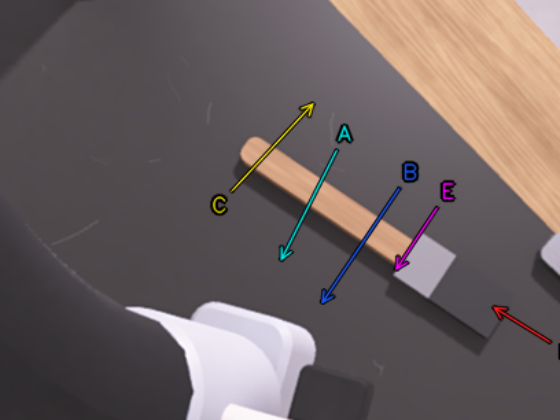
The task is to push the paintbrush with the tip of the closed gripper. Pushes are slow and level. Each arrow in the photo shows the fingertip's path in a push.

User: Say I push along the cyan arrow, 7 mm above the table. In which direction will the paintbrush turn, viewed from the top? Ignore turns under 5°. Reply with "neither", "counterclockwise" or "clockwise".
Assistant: counterclockwise
